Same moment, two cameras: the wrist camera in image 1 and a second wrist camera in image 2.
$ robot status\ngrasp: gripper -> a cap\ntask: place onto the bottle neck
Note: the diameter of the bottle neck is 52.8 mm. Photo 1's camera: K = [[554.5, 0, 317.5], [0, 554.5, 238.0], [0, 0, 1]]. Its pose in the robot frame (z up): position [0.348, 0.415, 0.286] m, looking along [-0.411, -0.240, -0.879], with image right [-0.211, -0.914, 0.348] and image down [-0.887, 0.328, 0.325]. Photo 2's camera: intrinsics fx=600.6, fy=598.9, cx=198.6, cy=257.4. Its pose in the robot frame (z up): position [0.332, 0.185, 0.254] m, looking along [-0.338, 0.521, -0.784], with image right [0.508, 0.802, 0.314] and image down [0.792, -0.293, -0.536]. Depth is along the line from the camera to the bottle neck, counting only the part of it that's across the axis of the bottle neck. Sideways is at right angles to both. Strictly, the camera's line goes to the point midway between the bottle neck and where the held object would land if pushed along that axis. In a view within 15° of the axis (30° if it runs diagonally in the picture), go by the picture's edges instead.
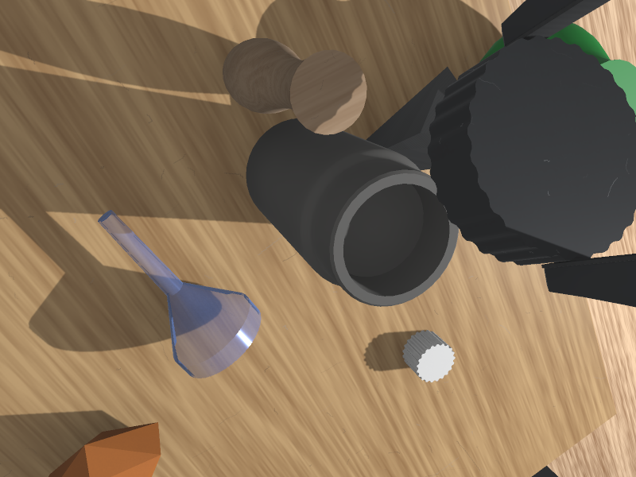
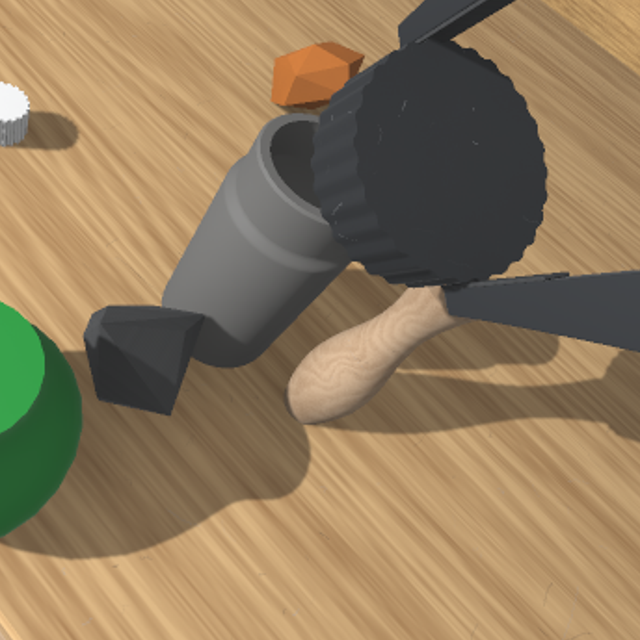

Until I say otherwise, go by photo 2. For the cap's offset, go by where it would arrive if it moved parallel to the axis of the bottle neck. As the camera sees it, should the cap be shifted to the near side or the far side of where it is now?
the far side
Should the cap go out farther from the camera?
Yes
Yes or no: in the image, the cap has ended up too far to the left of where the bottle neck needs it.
No
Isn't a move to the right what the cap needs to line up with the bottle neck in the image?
No
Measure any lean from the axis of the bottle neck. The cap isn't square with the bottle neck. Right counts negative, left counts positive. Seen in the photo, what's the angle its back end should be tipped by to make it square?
19°
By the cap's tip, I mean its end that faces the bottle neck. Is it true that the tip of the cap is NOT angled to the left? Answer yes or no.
no
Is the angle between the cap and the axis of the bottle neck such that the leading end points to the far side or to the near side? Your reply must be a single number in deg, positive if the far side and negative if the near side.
18
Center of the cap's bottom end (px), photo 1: (516, 162)
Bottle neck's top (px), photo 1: (398, 241)
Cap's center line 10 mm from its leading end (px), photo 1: (541, 153)
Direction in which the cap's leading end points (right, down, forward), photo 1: [-0.37, 0.12, 0.92]
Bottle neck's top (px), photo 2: (326, 165)
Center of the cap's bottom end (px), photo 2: (407, 176)
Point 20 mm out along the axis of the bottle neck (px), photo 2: (355, 125)
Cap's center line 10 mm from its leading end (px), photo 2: (435, 166)
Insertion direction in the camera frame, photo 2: [-0.31, 0.54, 0.78]
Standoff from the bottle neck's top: 39.1 mm
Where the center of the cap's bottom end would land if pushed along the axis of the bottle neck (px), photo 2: (334, 255)
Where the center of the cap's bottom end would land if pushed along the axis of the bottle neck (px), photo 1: (442, 139)
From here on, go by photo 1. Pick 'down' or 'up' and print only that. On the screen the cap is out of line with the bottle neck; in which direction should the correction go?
down
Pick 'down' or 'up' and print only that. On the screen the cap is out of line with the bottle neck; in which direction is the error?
up
